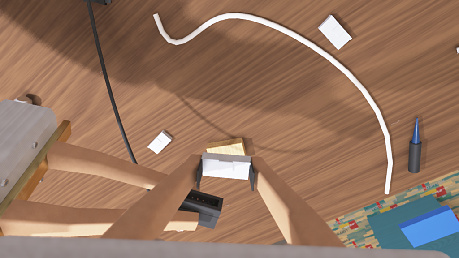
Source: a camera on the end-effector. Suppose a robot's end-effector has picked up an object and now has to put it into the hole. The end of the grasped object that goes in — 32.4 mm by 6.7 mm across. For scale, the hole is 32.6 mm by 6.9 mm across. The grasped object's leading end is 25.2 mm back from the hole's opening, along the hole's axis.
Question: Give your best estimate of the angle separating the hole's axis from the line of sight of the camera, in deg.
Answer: 38°
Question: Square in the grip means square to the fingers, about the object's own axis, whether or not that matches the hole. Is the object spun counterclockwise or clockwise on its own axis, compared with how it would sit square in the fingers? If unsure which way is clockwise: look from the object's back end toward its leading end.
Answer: Clockwise
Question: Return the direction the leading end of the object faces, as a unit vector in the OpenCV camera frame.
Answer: [-0.03, 0.81, 0.59]
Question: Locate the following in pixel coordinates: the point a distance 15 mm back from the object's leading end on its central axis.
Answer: (226, 159)
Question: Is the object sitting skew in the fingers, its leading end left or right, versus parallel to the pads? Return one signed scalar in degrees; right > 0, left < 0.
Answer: 0
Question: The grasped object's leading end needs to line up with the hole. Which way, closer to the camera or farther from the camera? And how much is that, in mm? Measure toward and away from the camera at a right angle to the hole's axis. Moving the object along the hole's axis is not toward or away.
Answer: Closer, 8.1 mm
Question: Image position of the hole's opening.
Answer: (198, 197)
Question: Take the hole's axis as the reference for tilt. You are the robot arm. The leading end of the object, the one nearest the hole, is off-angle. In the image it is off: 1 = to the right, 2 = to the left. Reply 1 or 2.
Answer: 1
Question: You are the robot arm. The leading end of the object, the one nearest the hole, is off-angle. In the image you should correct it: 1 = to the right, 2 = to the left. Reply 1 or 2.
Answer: 2
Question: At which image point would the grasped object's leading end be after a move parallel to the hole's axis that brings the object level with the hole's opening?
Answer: (217, 195)
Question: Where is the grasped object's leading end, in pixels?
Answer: (225, 174)
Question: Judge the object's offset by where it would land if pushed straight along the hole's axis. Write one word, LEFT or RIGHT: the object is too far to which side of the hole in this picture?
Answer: RIGHT
